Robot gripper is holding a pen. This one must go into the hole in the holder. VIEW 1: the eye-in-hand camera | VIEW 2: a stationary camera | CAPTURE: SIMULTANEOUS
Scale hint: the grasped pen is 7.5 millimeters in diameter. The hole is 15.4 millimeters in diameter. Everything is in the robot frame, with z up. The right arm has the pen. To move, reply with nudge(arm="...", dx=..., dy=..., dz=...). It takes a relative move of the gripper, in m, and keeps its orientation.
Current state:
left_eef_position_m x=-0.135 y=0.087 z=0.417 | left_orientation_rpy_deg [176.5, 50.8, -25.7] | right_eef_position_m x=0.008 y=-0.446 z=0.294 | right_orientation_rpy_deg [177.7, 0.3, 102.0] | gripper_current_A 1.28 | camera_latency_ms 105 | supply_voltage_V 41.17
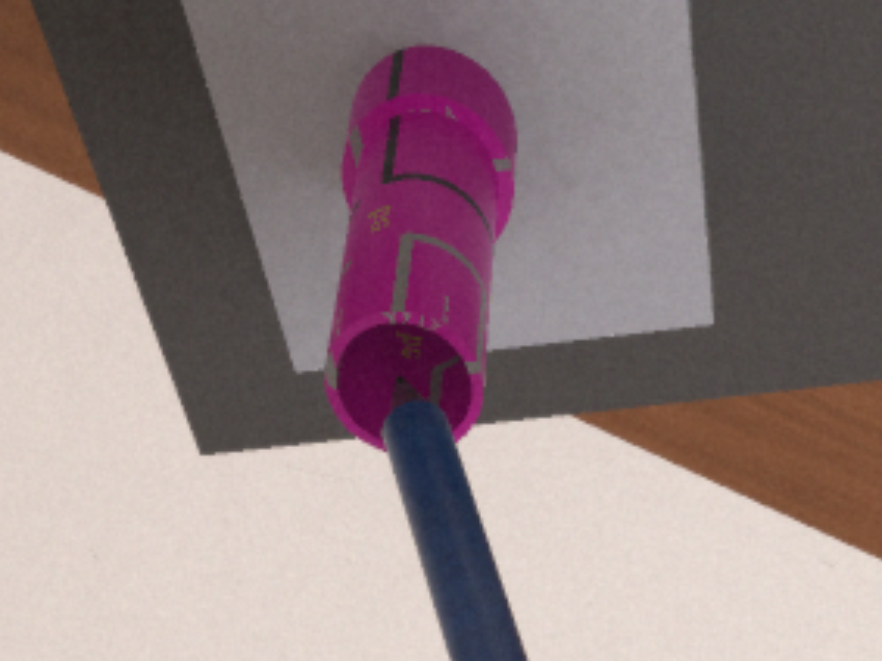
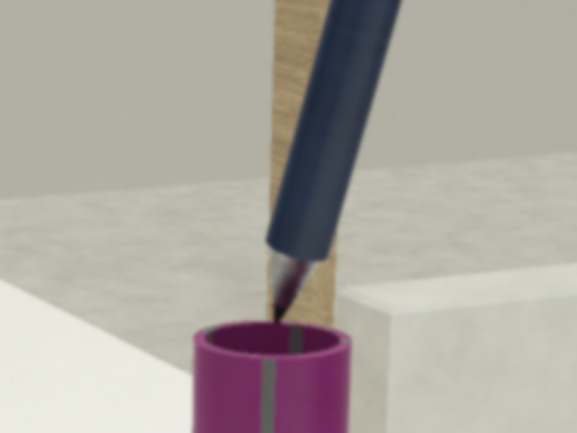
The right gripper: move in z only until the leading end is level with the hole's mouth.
nudge(arm="right", dx=0.000, dy=0.000, dz=-0.001)
